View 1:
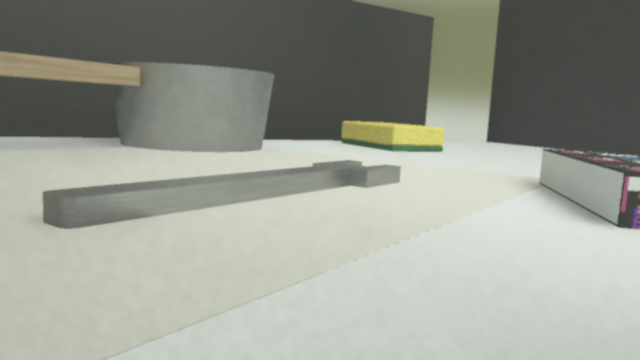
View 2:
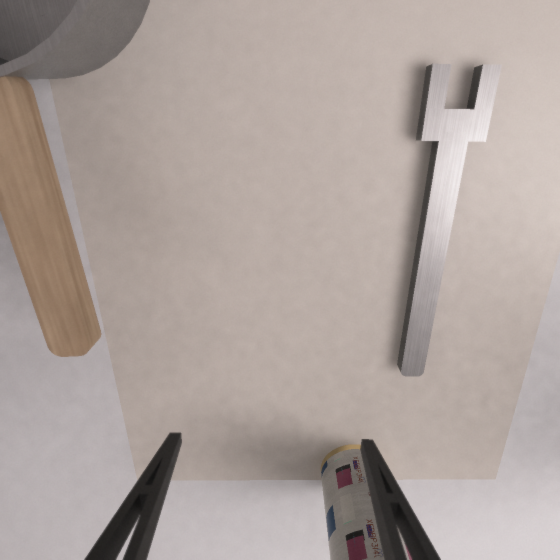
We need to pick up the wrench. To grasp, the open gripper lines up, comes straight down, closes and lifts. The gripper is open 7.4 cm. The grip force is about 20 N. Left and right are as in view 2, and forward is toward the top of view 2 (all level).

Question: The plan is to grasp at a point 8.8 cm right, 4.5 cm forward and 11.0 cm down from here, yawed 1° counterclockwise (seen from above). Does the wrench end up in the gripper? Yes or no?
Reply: Yes
